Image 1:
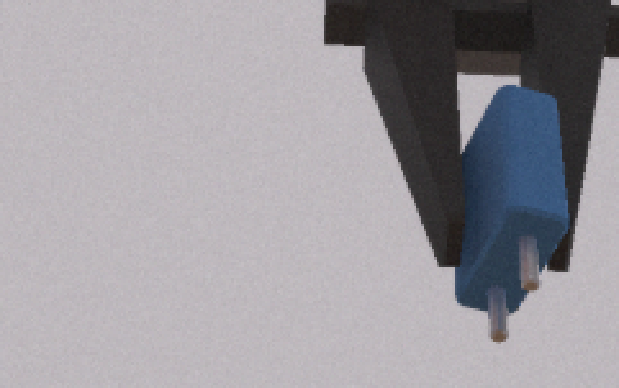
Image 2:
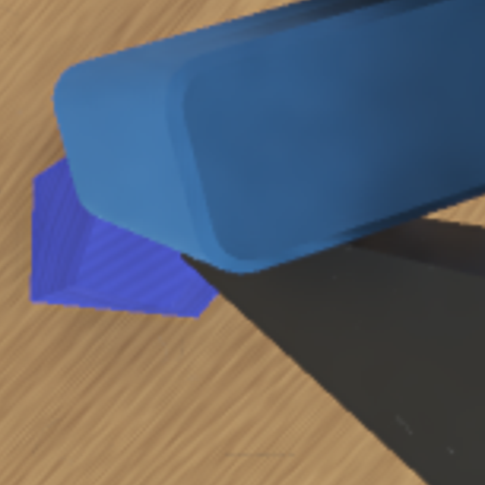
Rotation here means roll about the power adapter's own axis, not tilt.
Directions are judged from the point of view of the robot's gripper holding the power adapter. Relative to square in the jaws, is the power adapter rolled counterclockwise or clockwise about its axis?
Counterclockwise

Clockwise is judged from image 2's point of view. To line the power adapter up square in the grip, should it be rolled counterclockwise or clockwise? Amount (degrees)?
Clockwise, 17°

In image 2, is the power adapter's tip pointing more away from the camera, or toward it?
Away
